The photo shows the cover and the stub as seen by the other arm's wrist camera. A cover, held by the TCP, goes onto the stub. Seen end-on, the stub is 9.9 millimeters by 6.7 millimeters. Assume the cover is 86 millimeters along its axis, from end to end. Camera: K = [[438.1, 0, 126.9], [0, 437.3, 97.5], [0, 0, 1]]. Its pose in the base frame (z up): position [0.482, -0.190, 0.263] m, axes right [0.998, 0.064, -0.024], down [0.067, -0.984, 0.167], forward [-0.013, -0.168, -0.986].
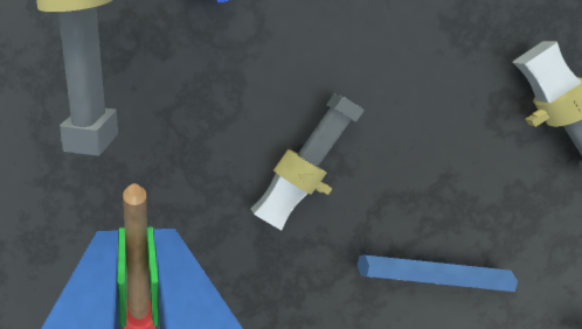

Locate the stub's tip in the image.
(134, 189)
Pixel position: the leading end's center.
(91, 142)
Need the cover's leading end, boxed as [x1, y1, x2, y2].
[61, 129, 119, 156]
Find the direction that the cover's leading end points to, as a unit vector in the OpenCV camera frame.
[0.06, 0.93, 0.37]
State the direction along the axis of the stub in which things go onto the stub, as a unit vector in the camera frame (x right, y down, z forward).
[0.04, 0.93, 0.37]
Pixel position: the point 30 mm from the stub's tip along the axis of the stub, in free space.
(130, 91)
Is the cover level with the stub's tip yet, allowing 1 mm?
No
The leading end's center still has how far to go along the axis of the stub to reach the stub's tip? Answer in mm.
9.3 mm
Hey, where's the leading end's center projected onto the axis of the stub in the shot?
(133, 161)
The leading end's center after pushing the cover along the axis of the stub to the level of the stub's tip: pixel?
(93, 168)
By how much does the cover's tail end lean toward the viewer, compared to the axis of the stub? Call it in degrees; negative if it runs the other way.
-0.1
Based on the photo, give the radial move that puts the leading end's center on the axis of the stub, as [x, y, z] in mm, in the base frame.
[13.0, -1.3, 11.9]
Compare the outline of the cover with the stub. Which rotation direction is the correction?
Counterclockwise
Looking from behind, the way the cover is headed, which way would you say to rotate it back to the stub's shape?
Counterclockwise.
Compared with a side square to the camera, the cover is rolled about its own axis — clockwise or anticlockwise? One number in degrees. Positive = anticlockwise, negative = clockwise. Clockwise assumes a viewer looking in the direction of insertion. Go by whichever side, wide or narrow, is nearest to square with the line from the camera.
-27.6
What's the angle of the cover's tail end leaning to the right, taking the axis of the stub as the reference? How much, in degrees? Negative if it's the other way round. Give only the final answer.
-1.3
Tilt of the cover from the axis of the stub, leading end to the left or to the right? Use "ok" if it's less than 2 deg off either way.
ok
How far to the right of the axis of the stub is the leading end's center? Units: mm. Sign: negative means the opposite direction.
-11.8
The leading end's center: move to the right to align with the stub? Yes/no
Yes
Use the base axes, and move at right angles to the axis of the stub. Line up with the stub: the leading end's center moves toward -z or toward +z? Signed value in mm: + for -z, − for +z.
-11.9
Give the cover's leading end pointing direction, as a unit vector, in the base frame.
[0.12, -0.97, -0.21]
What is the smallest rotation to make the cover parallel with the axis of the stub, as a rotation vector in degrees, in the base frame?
[0, 0, -1]
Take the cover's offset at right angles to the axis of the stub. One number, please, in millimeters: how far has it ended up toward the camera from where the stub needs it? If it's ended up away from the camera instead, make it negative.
-13.1 mm
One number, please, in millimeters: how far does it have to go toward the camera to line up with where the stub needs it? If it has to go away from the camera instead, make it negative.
+13.1 mm
